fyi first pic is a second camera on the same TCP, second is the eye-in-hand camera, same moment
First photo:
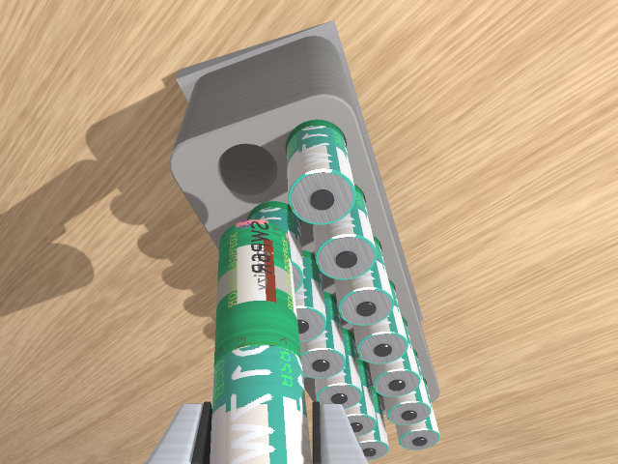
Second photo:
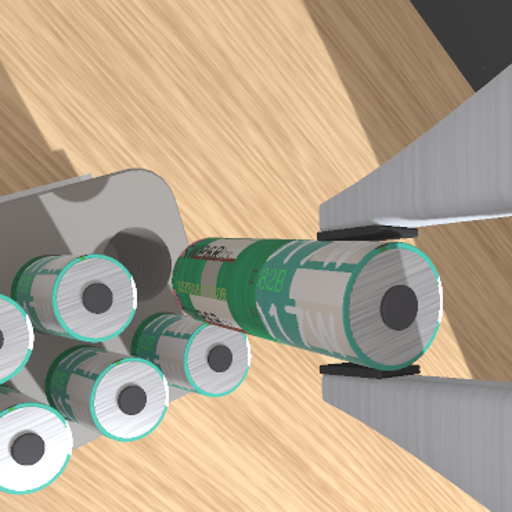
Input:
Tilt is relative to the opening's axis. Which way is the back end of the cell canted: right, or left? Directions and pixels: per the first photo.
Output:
It's canted right.
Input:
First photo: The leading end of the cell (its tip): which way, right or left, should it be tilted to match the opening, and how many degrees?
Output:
Right, 4°
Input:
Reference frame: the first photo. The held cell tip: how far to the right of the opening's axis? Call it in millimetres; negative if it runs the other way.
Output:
+4
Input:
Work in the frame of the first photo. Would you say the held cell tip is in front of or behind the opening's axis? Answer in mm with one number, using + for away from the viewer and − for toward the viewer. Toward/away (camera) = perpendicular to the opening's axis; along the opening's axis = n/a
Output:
-1
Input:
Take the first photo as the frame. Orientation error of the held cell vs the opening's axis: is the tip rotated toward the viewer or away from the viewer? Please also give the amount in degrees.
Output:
5 degrees toward
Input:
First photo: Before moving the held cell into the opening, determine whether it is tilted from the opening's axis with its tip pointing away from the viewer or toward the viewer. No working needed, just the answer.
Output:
toward
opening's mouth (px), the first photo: [247, 170]
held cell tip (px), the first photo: [254, 244]
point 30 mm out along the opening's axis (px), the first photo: [243, 220]
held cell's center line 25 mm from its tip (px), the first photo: [256, 312]
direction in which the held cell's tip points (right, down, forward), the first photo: [-0.10, -0.70, 0.71]
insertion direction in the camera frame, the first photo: [-0.05, -0.63, 0.78]
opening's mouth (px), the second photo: [137, 264]
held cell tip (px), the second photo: [211, 280]
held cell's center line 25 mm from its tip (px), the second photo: [260, 287]
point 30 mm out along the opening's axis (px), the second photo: [187, 263]
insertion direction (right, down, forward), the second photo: [-0.60, -0.05, 0.80]
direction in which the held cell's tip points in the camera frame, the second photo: [-0.52, -0.11, 0.85]
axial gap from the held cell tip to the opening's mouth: 42 mm
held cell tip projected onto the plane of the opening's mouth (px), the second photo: [137, 279]
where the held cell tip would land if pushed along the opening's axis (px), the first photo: [259, 170]
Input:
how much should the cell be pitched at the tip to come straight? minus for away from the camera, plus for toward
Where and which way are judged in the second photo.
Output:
+5°
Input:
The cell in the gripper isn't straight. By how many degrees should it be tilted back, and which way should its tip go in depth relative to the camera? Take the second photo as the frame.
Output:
5°, tip toward the camera
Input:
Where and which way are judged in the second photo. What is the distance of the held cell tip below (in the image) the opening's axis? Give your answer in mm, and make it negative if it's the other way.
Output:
+4
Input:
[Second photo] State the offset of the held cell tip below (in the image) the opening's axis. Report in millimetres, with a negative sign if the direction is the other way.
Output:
+4
